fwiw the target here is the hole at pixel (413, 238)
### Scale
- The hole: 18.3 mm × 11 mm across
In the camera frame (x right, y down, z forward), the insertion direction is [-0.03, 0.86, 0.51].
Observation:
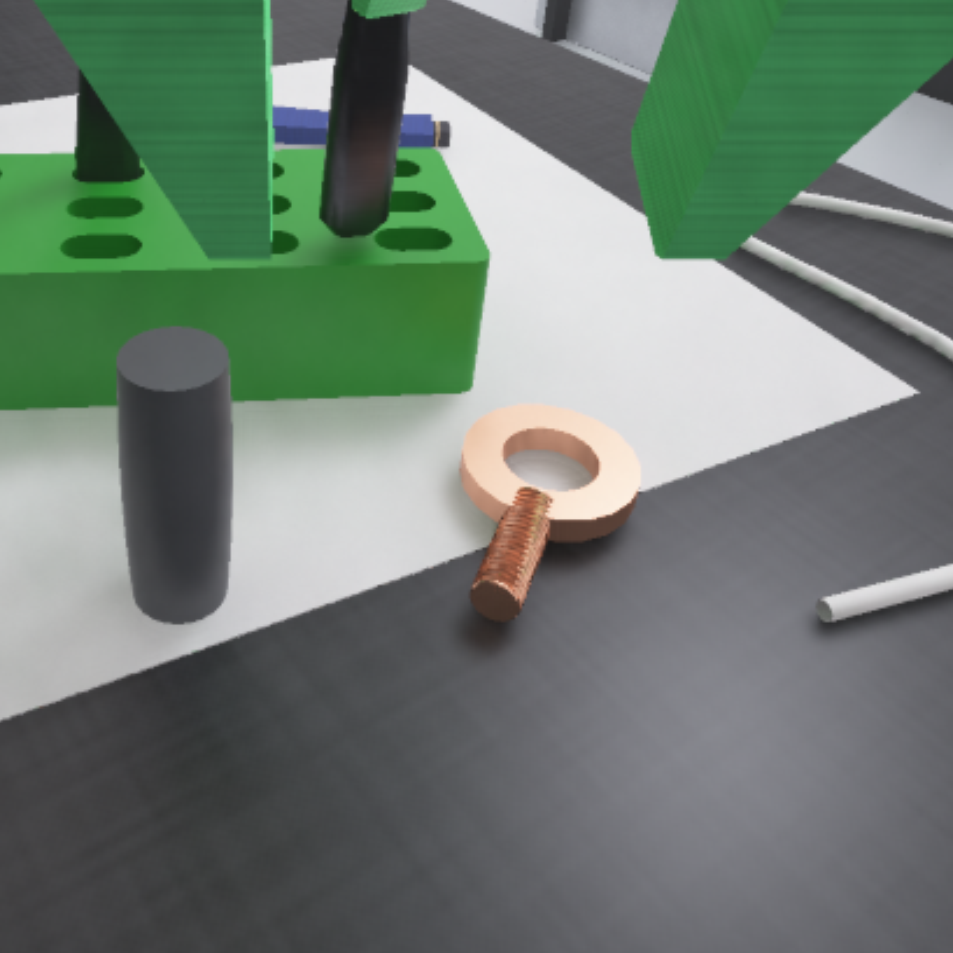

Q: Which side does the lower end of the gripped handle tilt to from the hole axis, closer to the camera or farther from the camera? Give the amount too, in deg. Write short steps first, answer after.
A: Lower end at (352, 230)
50 mm back along its center line: (376, 24)
If it were straight, that would be at (365, 17)
The difference has a component of 5.6 px closer to the camera
At about 1.56 px/mm, that's 5.6 / 1.56 = 3.6 mm
Its top leans asin(3.6 / 50) = 4° that way, so its lower end points farther from the camera
Final answer: Farther, 4 degrees
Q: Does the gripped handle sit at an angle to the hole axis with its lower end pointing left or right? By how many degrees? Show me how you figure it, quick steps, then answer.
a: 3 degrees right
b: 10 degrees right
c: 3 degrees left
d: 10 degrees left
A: Lower end at (352, 230)
50 mm back along its center line: (376, 24)
If it were straight, that would be at (365, 17)
The difference has a component of 11.8 px right
At about 4.91 px/mm, that's 11.8 / 4.91 = 2.4 mm
Its top leans asin(2.4 / 50) = 3° that way, so its lower end points left
Final answer: c
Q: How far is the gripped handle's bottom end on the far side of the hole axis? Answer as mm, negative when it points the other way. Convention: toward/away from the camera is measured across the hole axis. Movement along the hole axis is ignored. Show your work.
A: Lower end at (352, 230), hole at (413, 238)
Gap along the axis ≈ 2.6 mm
Pushed straight in, it lands at (351, 240)
Its miss has a component of 6.1 px closer to the camera
Scale that way ≈ 2.11 px/mm
Offset = 6.1 / 2.11 = 2.9 mm
Final answer: -2.9
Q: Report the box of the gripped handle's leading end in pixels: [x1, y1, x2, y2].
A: [331, 223, 372, 237]
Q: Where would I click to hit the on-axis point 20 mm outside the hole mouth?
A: (420, 160)
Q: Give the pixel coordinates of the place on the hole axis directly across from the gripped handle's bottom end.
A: (414, 229)
